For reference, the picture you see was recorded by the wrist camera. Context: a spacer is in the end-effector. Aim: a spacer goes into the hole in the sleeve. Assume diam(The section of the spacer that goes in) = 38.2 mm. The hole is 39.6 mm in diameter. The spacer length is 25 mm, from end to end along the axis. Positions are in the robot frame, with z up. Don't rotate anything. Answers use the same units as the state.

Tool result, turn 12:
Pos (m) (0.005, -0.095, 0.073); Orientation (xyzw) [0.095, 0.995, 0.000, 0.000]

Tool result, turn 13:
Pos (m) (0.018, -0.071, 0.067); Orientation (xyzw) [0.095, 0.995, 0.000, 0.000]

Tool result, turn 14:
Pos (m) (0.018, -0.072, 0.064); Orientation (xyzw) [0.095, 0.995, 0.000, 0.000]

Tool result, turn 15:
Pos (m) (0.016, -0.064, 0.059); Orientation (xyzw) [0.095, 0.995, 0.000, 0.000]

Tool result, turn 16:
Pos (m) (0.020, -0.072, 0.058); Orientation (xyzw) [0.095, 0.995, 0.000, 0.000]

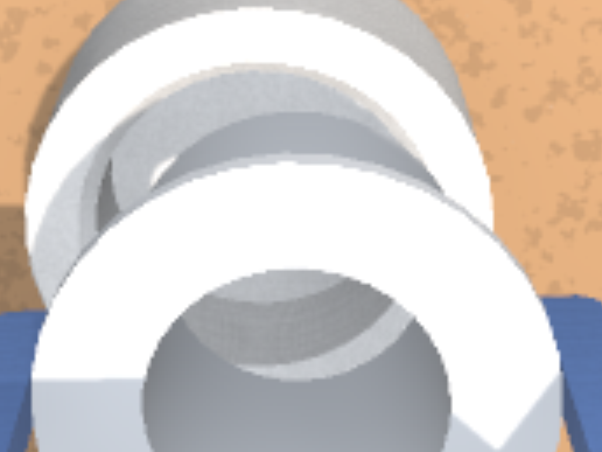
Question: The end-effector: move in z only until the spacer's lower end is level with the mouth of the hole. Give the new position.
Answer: (0.020, -0.072, 0.051)
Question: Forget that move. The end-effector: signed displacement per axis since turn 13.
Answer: (0.002, -0.001, -0.009)
